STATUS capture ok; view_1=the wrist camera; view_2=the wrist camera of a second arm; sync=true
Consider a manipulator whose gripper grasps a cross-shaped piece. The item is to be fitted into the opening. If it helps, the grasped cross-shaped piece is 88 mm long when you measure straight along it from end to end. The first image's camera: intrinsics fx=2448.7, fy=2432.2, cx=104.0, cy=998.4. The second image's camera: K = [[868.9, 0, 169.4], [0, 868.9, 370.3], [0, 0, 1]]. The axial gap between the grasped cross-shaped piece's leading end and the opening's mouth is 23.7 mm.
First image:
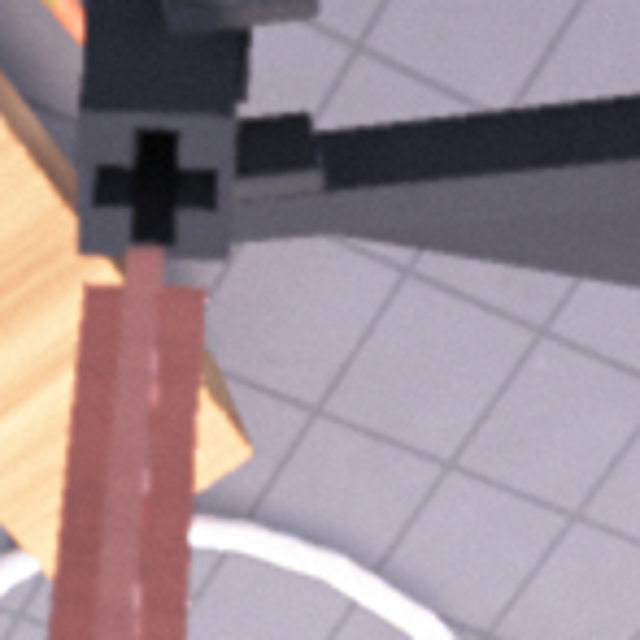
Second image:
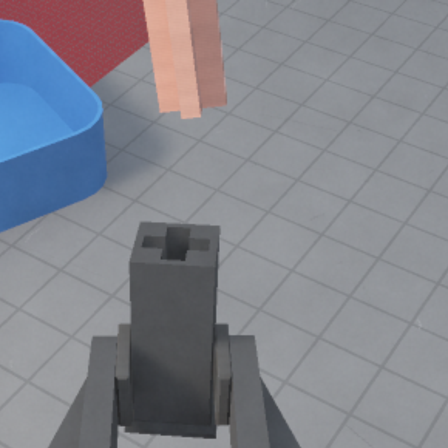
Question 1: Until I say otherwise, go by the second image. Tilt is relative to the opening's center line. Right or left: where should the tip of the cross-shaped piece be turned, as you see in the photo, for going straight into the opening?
left
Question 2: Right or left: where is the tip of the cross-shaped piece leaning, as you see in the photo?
right
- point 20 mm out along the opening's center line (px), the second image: [177, 129]
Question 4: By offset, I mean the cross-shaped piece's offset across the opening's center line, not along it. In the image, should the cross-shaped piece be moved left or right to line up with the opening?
Left
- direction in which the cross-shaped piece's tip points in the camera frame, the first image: [0.06, -0.81, 0.58]
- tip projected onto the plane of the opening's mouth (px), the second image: [190, 243]
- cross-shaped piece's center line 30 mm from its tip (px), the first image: [123, 554]
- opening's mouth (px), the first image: [154, 187]
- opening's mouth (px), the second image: [176, 243]
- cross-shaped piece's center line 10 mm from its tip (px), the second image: [185, 38]
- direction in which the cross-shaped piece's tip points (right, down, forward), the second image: [0.14, 0.80, 0.58]
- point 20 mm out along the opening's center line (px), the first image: [146, 302]
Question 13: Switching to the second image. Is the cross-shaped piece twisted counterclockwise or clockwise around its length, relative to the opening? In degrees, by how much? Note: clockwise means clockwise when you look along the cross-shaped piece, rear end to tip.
0°
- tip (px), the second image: [193, 105]
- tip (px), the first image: [144, 298]
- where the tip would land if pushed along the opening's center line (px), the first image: [154, 161]
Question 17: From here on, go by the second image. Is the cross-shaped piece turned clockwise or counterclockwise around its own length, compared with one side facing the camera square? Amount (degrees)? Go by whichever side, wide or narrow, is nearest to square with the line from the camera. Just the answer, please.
clockwise, 7°
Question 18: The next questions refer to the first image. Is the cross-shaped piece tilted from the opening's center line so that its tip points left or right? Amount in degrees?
0°
